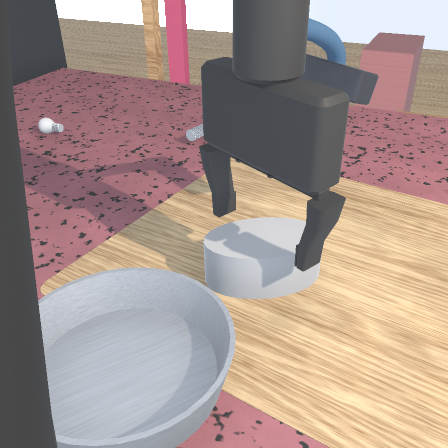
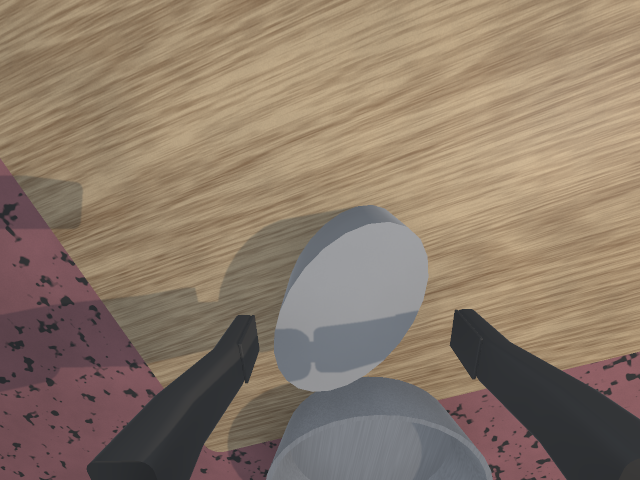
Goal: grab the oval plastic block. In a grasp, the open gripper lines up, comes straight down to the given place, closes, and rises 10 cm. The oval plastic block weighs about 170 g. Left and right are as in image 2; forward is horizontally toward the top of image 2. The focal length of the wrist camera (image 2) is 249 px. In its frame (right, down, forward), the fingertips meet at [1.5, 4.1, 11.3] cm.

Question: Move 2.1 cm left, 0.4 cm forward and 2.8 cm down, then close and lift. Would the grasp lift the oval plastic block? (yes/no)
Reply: no

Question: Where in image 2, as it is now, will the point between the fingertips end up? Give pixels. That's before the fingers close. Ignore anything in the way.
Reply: [309, 291]

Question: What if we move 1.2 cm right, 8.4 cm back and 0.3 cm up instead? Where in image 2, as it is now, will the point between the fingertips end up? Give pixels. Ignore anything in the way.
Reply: [369, 463]

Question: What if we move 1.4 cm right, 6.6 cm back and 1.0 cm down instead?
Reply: [370, 416]
